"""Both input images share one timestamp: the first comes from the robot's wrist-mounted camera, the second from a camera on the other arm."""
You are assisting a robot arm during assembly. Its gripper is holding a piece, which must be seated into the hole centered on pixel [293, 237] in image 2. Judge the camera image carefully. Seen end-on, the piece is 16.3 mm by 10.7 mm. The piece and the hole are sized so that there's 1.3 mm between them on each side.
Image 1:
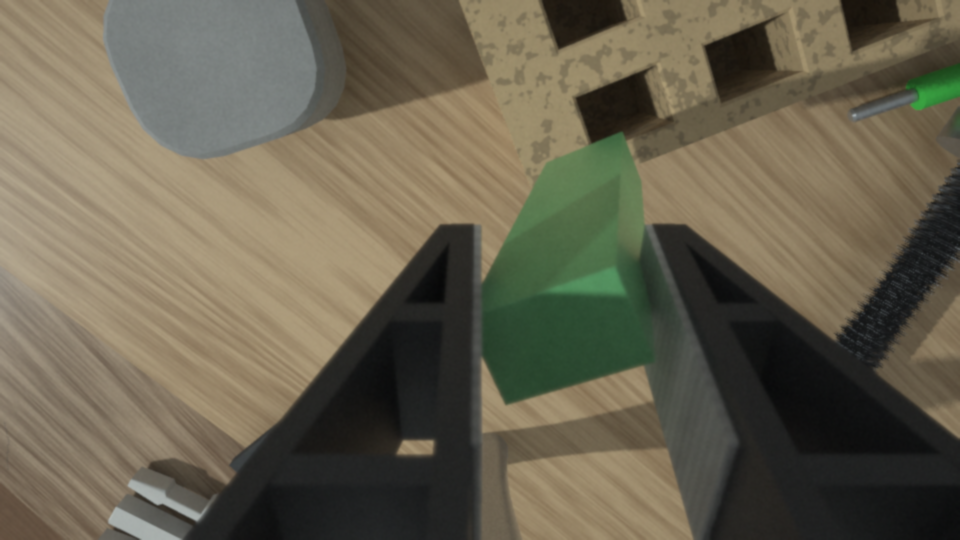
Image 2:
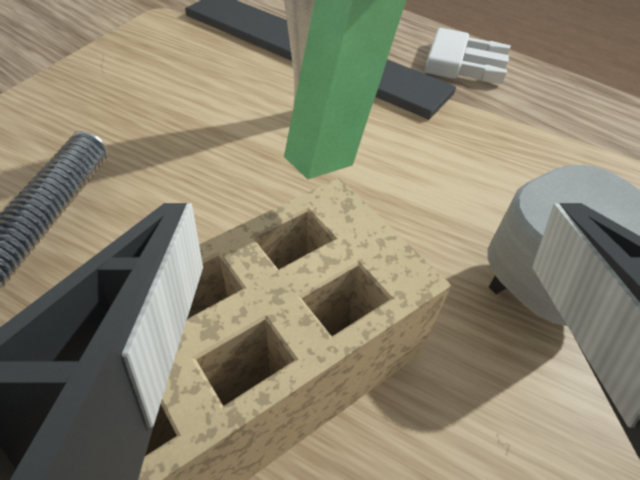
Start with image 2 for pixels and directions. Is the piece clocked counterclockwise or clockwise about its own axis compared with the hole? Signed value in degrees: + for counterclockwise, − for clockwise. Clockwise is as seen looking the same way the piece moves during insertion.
2.4

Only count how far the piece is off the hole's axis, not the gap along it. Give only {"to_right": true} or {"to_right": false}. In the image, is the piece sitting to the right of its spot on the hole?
{"to_right": true}

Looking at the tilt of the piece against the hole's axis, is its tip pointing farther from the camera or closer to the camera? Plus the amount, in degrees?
7.1° closer

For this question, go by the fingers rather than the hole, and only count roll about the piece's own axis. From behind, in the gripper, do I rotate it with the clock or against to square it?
with

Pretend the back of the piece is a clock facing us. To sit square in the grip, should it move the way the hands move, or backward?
It should move the way the hands move, 24.6°.

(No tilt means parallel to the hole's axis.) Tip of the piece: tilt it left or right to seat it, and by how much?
Right by 10.0°

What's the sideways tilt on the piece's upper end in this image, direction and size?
Right, 10.0°

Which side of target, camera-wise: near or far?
Far.

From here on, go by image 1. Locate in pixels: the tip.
(593, 171)

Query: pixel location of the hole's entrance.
(625, 110)

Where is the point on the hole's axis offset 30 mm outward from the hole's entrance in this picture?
(659, 120)

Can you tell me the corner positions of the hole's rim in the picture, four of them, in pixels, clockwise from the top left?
(575, 97), (657, 64), (675, 122), (595, 153)

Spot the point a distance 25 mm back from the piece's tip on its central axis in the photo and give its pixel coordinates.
(586, 203)

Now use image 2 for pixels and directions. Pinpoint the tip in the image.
(318, 161)

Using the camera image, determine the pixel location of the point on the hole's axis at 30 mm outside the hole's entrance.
(293, 156)

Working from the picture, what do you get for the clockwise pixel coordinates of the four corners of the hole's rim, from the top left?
(252, 236), (307, 209), (334, 238), (278, 268)

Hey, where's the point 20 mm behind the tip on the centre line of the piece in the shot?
(336, 95)

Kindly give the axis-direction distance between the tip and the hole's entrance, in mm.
17.0

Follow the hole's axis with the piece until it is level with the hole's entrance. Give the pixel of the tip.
(316, 204)

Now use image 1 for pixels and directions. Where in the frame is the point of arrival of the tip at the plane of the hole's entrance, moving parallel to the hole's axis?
(581, 160)

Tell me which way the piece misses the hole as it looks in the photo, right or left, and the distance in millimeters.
Left, 9.3 millimeters
